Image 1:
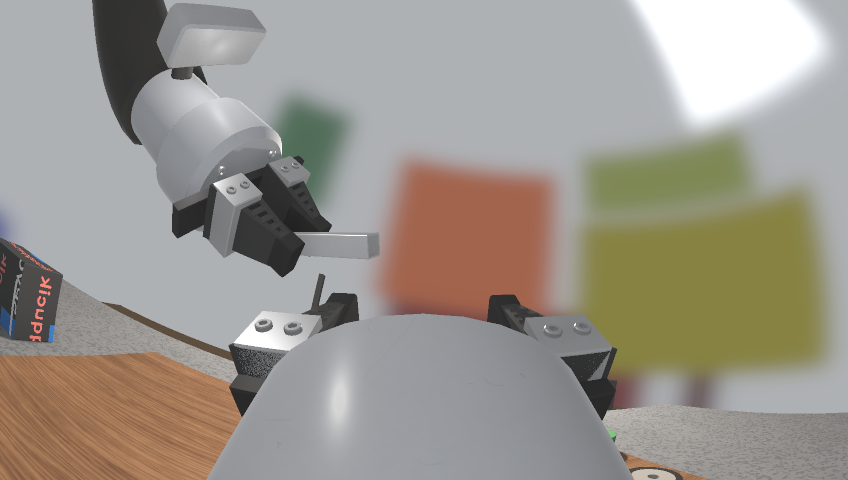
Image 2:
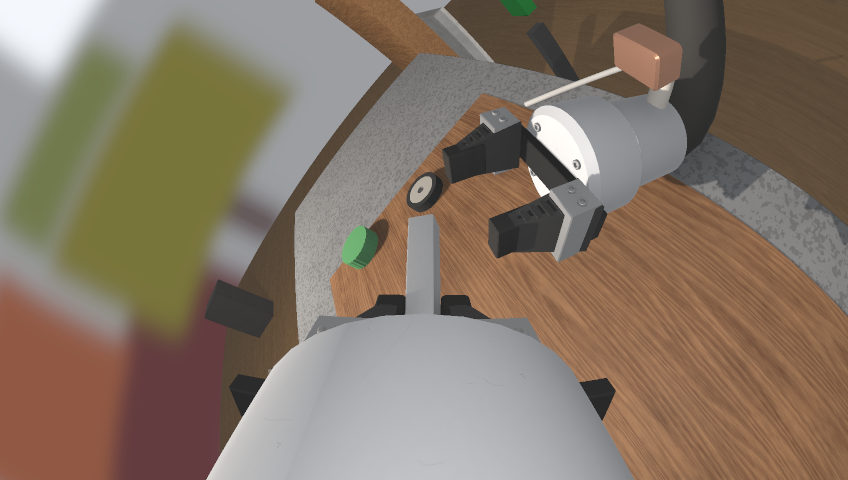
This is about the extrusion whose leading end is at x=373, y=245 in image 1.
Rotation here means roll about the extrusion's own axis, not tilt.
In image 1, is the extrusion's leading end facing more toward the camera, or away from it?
Toward

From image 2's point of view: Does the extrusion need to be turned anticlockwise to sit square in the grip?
No

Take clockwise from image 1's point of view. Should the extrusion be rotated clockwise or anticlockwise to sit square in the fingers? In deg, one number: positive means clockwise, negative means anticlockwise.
-17.2

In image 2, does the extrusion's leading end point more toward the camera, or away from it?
Away

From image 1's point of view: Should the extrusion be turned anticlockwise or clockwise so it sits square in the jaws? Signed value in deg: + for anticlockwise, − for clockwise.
17.2
